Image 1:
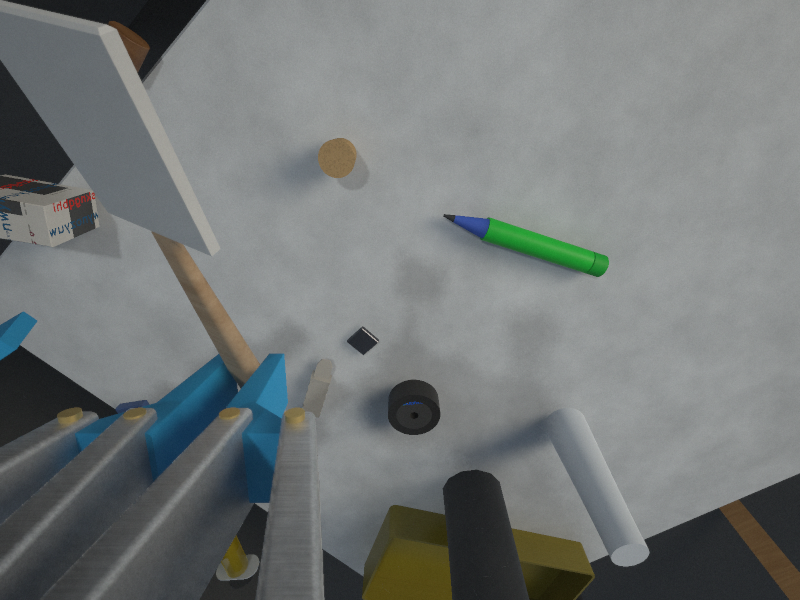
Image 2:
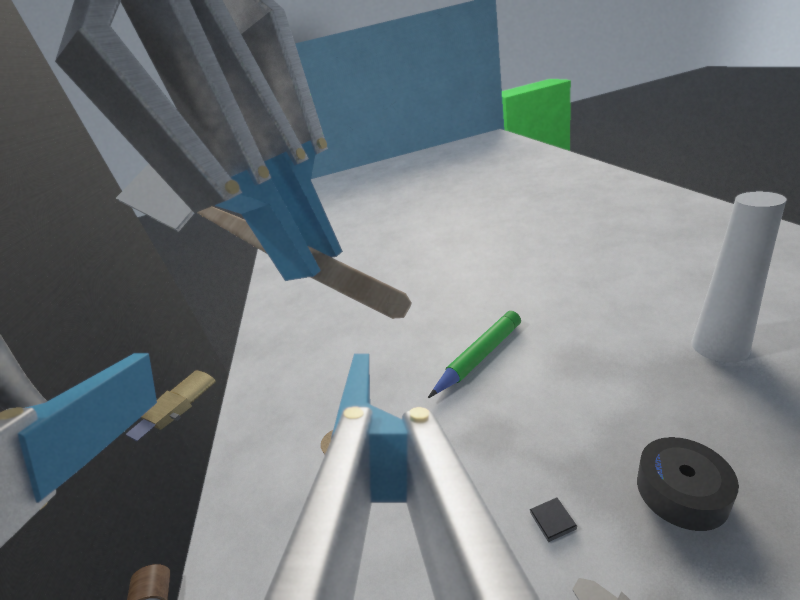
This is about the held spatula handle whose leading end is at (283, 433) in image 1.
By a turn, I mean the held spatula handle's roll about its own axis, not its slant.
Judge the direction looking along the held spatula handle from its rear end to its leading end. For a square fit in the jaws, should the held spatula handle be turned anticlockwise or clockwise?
anticlockwise
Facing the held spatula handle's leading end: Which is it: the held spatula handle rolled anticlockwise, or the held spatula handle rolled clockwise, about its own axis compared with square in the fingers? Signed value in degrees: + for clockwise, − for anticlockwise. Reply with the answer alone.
-27
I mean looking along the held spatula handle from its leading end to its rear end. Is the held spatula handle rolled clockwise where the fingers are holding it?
no
